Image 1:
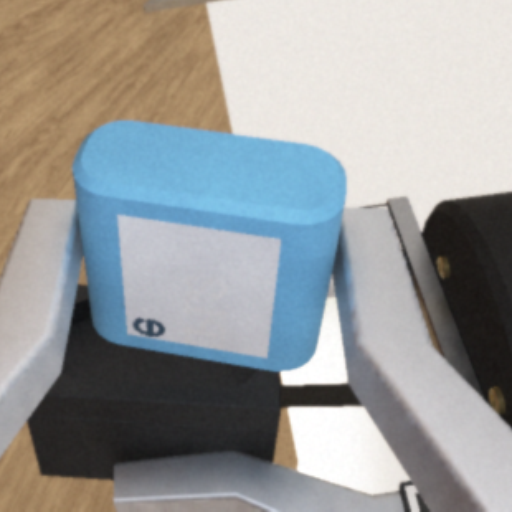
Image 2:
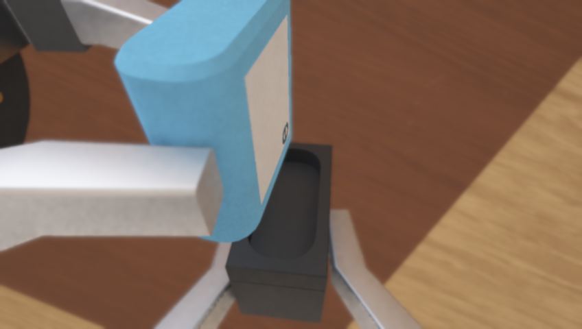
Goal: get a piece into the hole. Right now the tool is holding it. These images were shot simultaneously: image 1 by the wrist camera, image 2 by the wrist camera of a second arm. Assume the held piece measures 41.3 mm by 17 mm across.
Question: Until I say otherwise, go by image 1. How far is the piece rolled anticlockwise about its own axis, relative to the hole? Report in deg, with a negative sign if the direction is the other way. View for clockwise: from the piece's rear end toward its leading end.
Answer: -7
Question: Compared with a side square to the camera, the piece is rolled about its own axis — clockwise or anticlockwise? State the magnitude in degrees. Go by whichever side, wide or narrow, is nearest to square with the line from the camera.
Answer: 9° clockwise
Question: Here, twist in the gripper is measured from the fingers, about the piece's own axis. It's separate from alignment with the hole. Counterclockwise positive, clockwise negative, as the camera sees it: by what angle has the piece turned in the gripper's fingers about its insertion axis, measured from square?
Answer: -9°
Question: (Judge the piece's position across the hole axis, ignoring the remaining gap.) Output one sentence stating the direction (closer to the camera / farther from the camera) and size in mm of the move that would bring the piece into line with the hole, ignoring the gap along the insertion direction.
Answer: Move it 10.0 mm farther from the camera.
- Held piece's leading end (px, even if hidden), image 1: [205, 321]
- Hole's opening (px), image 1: [156, 340]
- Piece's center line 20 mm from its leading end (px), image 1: [206, 250]
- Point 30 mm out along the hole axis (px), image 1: [152, 246]
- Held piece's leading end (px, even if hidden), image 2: [245, 173]
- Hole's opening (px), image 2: [287, 195]
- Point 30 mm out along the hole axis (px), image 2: [285, 120]
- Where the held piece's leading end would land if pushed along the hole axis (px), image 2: [253, 219]
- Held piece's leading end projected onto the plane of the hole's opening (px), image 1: [203, 383]
